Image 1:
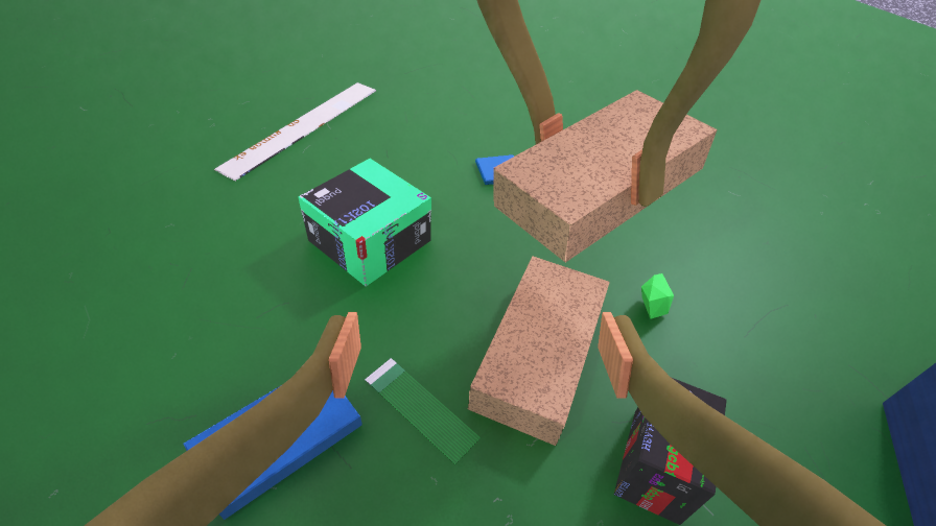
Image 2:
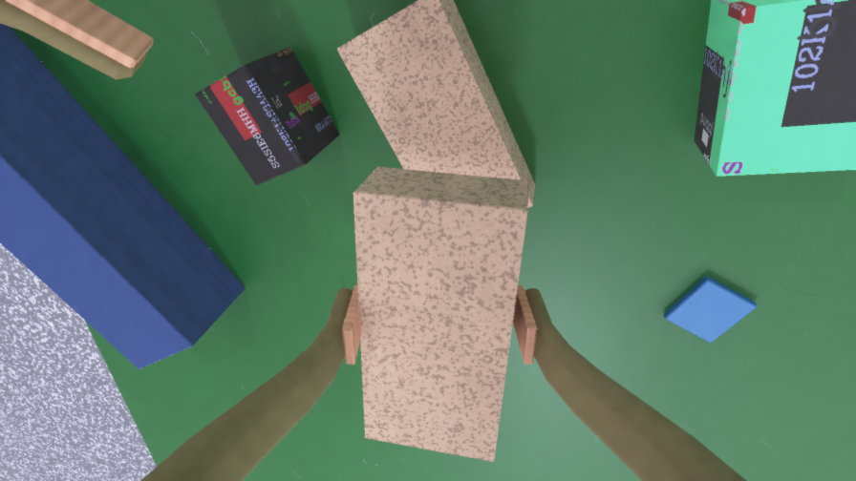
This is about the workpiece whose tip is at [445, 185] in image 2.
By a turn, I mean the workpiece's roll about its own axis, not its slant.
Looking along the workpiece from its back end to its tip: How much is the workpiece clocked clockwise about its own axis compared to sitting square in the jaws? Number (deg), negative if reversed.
-11
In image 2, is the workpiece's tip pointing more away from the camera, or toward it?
toward
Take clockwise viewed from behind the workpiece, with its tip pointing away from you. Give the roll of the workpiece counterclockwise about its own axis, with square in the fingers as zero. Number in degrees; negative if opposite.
11
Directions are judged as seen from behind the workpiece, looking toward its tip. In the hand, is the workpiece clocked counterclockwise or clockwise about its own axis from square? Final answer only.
counterclockwise
